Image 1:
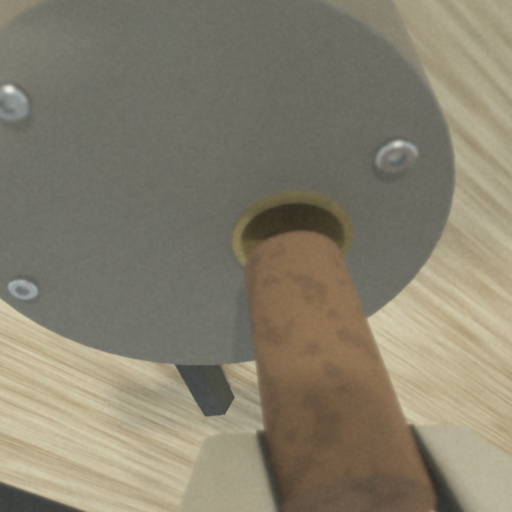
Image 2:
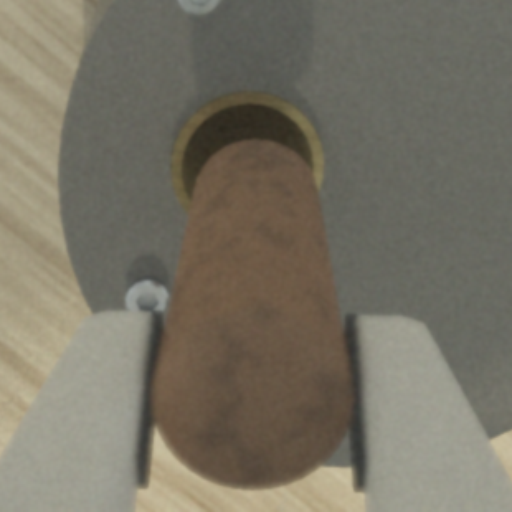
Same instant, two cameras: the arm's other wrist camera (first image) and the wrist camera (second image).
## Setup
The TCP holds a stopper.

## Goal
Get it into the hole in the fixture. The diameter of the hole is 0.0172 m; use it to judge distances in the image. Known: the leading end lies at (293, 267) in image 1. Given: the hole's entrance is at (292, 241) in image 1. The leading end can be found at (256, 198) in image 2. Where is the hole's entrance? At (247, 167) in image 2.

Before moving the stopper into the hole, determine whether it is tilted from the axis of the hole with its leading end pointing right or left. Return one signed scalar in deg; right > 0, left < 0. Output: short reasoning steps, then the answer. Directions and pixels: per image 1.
Leading end at (293, 267)
30 mm back along its center line: (337, 442)
If it were straight, that would be at (312, 448)
The difference has a component of 24.6 px right
At about 8.39 px/mm, that's 24.6 / 8.39 = 2.9 mm
Its rear end leans asin(2.9 / 30) = 6° that way, so its leading end points left
So: -6

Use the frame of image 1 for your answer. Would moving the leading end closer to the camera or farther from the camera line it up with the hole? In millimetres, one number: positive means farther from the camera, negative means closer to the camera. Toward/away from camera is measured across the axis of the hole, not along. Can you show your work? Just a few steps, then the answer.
Image 1: leading end at (293, 267), hole at (292, 241)
Image 2: leading end at (256, 198), hole at (247, 167)
Let g be the gap along the axis, d the offset away from image 1's camera, and s the offset to the right in image 1
s ≈ -0.3 mm
In image 1 it looks 4.2 mm out along the axis: 0.72 g + 0.69 d = 4.2
In image 2 it looks 3.8 mm out along the axis: 0.38 g - 0.93 d - 0.01 s = 3.8
Solving: g = 7.0 mm, d = -1.2 mm
So: 1.2

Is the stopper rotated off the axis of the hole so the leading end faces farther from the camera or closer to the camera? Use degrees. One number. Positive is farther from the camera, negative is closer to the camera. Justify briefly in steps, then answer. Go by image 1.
If it were straight, the stopper would be seen about 48° from end-on
It's seen about 47° from end-on
Its rear end leans 48 - 47 = 1° closer to the camera, so its leading end points farther from the camera
So: 1
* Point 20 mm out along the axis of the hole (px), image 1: (303, 340)
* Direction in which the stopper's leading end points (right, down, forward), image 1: [-0.02, -0.68, 0.73]
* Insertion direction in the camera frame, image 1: [0.07, -0.72, 0.69]
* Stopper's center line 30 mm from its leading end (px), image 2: (253, 343)
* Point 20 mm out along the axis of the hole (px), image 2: (261, 236)
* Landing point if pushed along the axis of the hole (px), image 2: (251, 176)
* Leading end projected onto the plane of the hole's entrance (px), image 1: (289, 236)

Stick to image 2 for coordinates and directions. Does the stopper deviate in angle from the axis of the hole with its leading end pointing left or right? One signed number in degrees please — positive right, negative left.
6
